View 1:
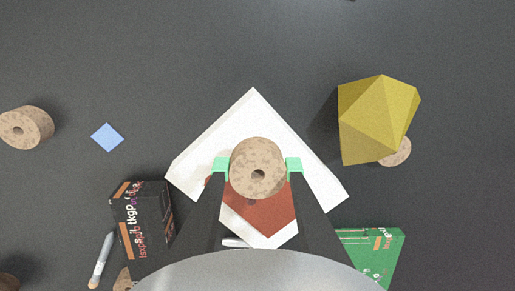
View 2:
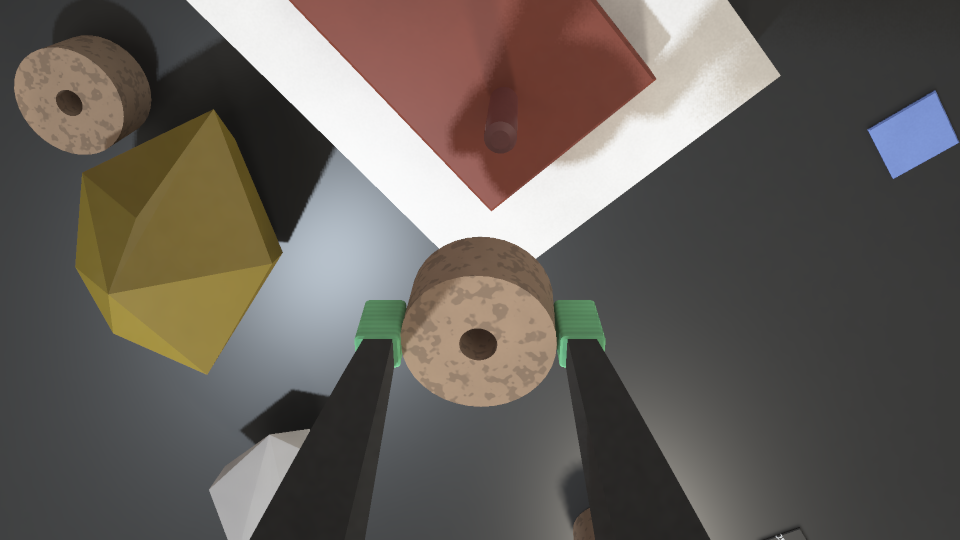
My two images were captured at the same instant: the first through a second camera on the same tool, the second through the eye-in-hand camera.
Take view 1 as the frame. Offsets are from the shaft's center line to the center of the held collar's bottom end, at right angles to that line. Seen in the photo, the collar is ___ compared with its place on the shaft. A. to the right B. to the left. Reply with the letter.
A
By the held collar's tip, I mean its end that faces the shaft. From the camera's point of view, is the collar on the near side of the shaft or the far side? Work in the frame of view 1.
The near side.
